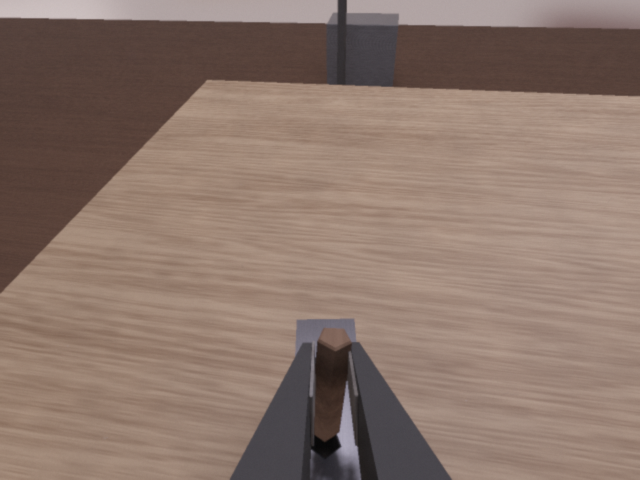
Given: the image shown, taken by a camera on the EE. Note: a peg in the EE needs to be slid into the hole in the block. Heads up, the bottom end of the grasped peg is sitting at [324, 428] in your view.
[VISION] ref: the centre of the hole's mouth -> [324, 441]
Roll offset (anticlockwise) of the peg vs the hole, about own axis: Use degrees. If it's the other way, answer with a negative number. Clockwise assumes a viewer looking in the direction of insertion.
0.0
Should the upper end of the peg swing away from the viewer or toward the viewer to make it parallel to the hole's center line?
toward
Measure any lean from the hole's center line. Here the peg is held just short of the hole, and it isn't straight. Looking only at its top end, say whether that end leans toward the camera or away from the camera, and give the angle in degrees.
Away from the camera, 11.3°
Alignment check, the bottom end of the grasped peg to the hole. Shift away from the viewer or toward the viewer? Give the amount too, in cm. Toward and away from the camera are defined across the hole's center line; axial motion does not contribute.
0.00 cm
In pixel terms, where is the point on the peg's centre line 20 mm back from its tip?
[328, 387]
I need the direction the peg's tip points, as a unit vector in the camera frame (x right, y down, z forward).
[-0.06, 0.87, 0.49]
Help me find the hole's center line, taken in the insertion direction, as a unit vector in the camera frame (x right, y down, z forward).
[0.02, 0.76, 0.65]
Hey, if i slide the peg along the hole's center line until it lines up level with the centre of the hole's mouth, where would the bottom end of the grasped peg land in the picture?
[324, 441]
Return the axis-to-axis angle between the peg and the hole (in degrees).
12.4
